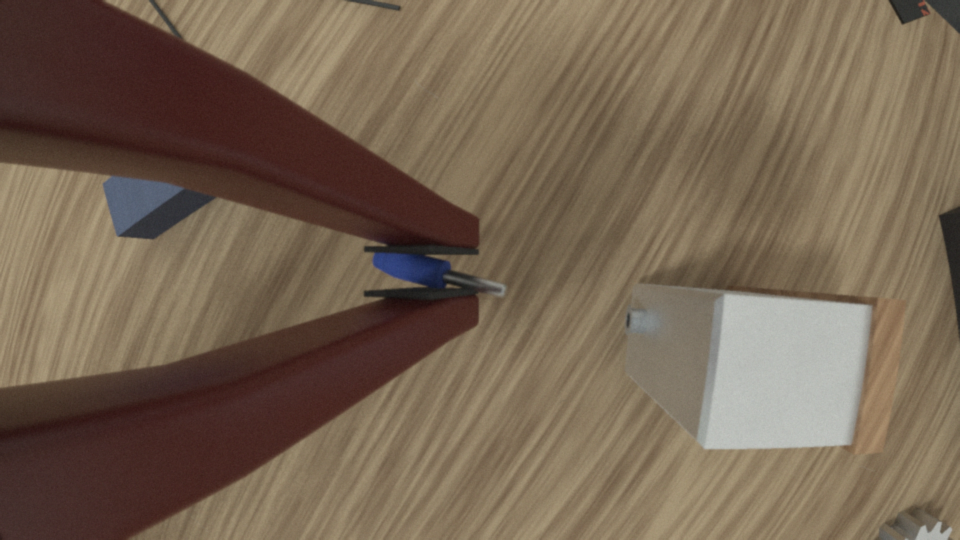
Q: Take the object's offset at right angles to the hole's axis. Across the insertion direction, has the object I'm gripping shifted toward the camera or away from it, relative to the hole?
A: It has shifted toward the camera.

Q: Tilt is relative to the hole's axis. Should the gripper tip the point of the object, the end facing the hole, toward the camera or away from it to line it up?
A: Away from it

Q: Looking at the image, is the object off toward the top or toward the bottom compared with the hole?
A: It's off toward the top of the image.

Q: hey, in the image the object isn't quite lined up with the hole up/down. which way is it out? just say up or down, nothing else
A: up

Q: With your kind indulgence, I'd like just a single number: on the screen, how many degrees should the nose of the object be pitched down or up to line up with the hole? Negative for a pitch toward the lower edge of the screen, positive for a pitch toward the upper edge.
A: +10°

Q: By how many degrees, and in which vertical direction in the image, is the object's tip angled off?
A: 10° down

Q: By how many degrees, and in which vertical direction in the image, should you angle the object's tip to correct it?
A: 10° up
